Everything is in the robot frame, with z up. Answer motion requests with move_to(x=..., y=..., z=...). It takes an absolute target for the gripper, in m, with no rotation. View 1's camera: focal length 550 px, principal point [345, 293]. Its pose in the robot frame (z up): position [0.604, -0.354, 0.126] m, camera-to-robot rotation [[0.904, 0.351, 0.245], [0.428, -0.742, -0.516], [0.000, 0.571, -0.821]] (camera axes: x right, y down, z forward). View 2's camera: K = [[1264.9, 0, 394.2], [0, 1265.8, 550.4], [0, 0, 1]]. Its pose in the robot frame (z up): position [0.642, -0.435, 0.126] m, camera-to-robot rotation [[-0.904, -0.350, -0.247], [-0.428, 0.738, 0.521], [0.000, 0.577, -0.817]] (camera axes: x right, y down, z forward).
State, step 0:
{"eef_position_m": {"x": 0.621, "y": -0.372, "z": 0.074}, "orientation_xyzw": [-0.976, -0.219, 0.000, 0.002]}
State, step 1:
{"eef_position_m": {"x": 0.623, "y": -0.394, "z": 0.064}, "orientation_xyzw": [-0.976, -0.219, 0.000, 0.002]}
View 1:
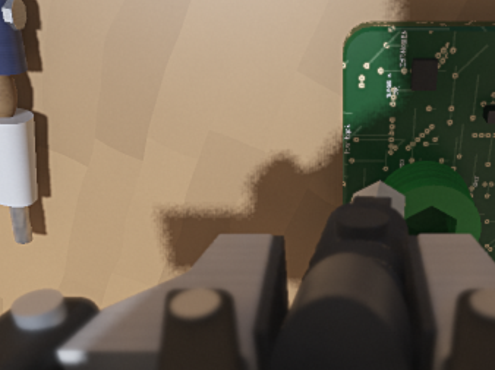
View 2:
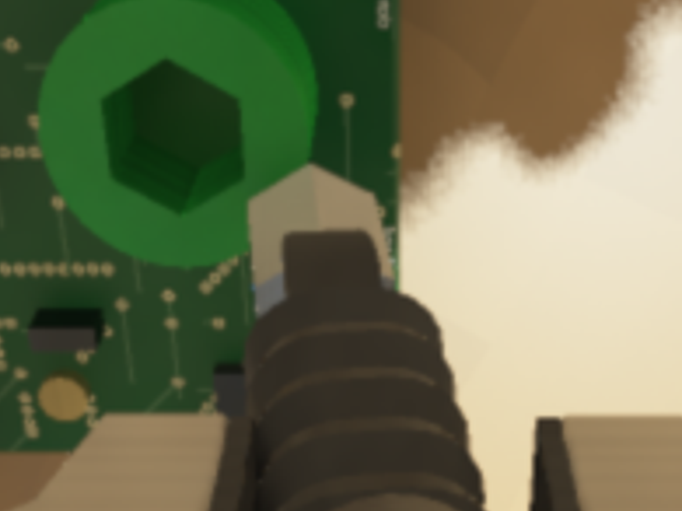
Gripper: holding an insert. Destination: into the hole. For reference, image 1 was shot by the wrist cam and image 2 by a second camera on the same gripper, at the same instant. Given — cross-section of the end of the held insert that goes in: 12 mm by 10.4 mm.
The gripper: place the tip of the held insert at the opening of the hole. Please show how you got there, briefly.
Now at {"x": 0.623, "y": -0.394, "z": 0.064}
Move by {"x": 0.013, "y": -0.001, "z": -0.001}
x: 0.623 + 0.013 = 0.636
y: -0.394 - 0.001 = -0.395
z: 0.064 - 0.001 = 0.063
=> move_to(x=0.636, y=-0.395, z=0.063)
